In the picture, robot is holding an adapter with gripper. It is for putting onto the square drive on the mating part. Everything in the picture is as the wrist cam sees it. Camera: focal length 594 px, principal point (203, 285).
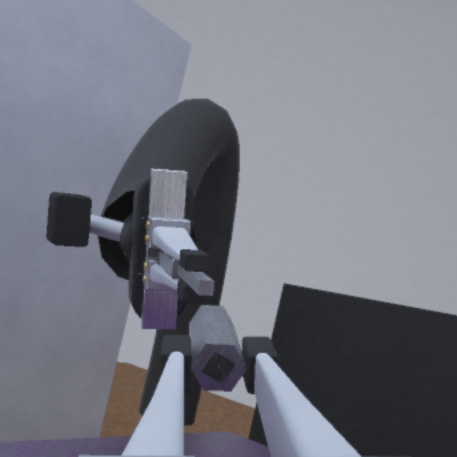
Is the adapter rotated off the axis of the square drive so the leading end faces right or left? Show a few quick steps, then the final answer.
Leading end at (211, 324)
30 mm back along its center line: (216, 352)
If it were straight, that would be at (234, 349)
The difference has a component of 18.3 px left
At about 3.39 px/mm, that's 18.3 / 3.39 = 5.4 mm
Its tail end leans asin(5.4 / 30) = 10° that way, so its leading end points right
Answer: right
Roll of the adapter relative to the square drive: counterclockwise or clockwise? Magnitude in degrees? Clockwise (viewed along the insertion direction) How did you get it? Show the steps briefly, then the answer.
Across its leading end, its midline runs from (195, 314) to (227, 334)
Matched to the square drive, that would run from (192, 322) to (230, 325)
So it's rolled about 28° clockwise
Answer: 28° clockwise
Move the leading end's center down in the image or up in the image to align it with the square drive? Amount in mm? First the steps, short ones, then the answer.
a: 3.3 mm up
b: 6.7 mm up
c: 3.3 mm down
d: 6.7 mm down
Leading end at (211, 324), square drive at (206, 287)
Gap along the axis ≈ 47.6 mm
Pushed straight on, it lands at (185, 296)
Its miss has a component of 7.8 px down in the image
Scale that way ≈ 2.37 px/mm
Offset = 7.8 / 2.37 = 3.3 mm
Answer: a
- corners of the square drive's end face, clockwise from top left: (199, 279), (214, 280), (213, 295), (198, 295)
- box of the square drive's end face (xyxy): [198, 279, 214, 295]
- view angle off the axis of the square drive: 16°
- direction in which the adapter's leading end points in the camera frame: [-0.03, -0.21, 0.98]
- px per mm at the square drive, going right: 2.4
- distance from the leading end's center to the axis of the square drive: 9.3 mm
